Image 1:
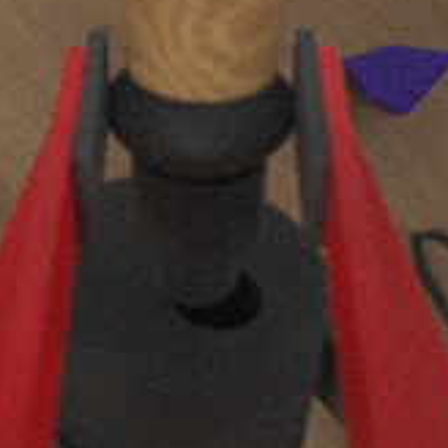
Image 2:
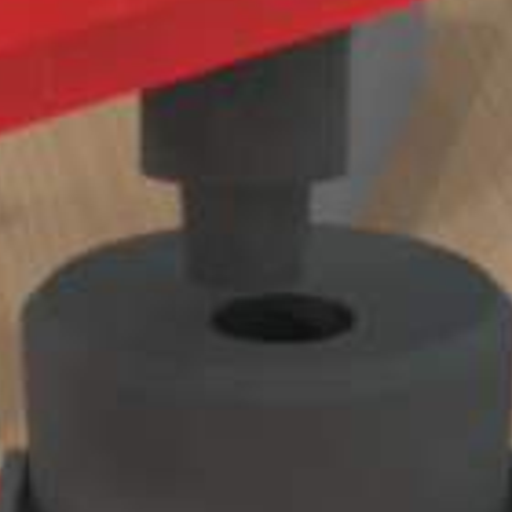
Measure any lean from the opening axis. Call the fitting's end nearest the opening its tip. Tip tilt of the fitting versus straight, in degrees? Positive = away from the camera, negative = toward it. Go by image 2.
-6°
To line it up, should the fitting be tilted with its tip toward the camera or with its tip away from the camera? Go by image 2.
Tilt it 6° with its tip away from the camera.
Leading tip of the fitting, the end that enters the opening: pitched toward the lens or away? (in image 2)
Toward the lens
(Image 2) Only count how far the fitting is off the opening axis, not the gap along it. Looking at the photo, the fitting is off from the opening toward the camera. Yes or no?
No
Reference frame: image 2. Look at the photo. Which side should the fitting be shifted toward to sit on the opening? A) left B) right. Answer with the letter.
B
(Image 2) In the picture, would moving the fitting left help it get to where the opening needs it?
No
